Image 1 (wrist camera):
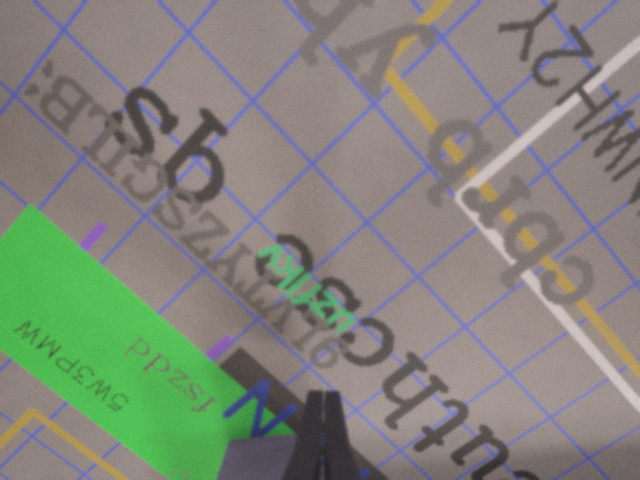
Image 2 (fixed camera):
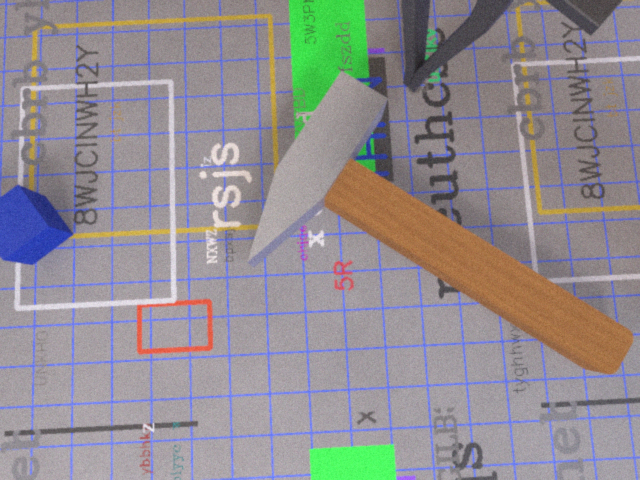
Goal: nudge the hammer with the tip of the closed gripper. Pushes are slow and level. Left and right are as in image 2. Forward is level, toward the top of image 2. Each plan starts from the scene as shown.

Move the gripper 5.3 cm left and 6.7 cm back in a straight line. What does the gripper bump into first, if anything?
The hammer

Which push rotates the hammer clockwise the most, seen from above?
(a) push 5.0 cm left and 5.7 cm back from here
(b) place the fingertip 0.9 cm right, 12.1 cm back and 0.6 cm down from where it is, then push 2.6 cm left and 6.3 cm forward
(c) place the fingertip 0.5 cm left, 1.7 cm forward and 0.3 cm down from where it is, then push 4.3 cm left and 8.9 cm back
(c)

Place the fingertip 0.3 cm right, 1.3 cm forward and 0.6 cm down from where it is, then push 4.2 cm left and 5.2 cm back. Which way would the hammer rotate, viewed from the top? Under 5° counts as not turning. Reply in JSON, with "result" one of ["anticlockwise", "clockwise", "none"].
{"result": "none"}

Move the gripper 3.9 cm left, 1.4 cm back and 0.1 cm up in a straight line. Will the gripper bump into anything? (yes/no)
yes

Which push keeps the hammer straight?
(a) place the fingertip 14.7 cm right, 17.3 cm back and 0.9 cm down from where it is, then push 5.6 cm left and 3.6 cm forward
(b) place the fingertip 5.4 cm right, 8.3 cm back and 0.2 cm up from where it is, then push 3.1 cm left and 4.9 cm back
(a)

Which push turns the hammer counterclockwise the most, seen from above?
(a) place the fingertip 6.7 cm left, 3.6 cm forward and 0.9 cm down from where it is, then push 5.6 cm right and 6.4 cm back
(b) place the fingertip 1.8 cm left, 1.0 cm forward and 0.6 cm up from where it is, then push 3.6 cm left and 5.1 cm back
(b)

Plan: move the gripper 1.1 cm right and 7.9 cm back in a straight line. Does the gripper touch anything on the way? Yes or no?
Yes
